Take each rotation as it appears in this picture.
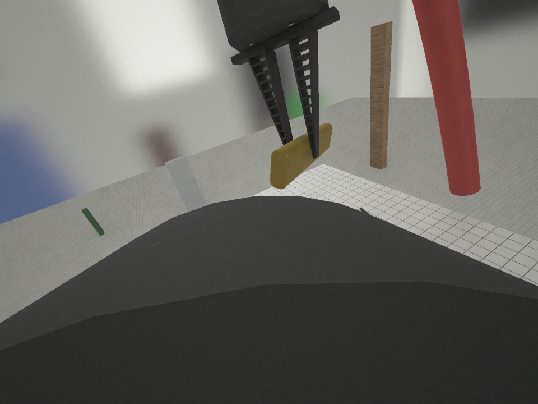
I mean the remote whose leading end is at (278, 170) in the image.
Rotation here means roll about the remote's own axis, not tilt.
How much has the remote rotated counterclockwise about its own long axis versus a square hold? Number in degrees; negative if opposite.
-20
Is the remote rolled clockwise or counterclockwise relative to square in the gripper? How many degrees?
Clockwise, 20°
